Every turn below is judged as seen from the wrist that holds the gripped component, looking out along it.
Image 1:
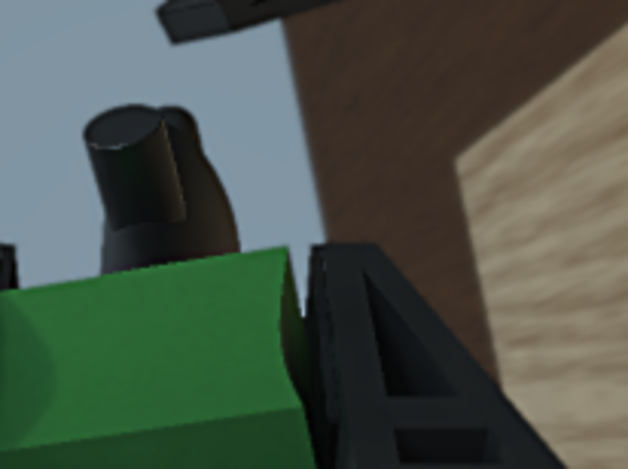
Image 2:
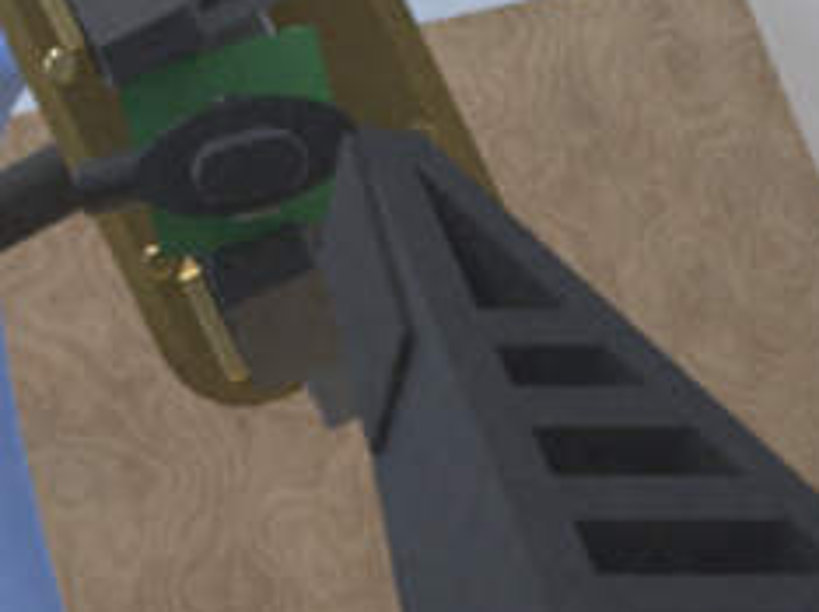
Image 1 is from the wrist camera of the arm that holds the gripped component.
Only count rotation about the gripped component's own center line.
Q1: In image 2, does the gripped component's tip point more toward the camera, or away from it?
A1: toward

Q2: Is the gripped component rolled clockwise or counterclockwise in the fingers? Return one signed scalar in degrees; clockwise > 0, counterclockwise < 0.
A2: -12

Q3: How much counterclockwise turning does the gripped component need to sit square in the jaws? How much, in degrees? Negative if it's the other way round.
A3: -12
